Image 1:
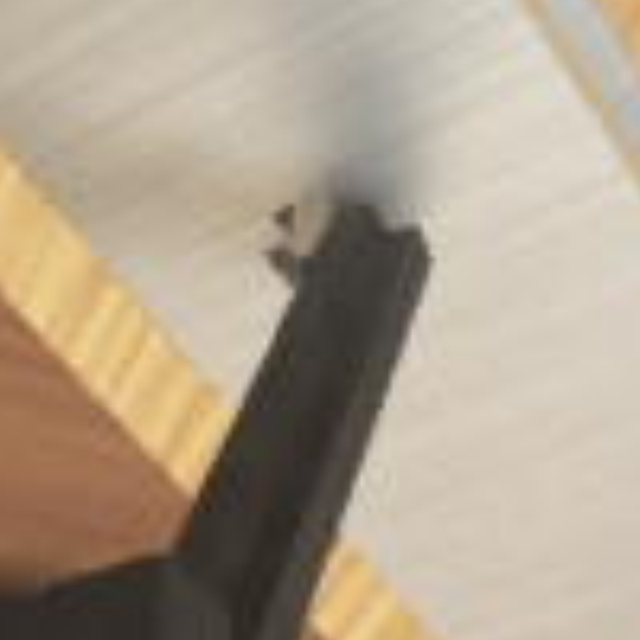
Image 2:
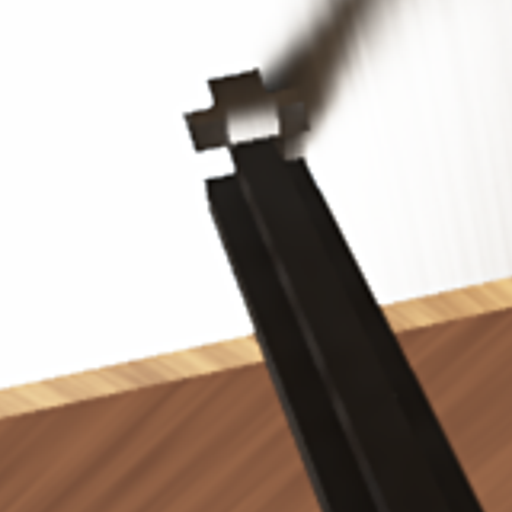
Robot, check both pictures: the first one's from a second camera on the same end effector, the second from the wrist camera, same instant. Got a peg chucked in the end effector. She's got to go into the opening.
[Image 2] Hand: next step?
Tilt the peg's back end 10 degrees left and 5 degrees away from the camera, pivoting on its tip. Turn it 8 degrees counterclockwise, as seen from its back end. Move the peg 4.2 mm towards the camera. Then push it straight in.

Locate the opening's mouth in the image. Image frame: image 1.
[329, 248]

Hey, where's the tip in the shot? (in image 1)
[373, 256]

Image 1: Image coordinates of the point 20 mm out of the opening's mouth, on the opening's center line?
[309, 418]

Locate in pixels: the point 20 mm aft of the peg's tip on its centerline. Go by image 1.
[314, 398]

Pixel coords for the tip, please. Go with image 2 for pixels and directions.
[256, 183]

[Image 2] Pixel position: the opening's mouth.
[246, 121]

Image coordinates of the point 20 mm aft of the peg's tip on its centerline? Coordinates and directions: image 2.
[316, 320]

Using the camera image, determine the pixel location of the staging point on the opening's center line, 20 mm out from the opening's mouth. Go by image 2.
[257, 274]

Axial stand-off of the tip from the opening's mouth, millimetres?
3.4 mm

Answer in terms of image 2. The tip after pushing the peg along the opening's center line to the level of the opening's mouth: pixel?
[254, 160]

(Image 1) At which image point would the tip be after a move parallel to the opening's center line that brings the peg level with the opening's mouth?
[375, 230]
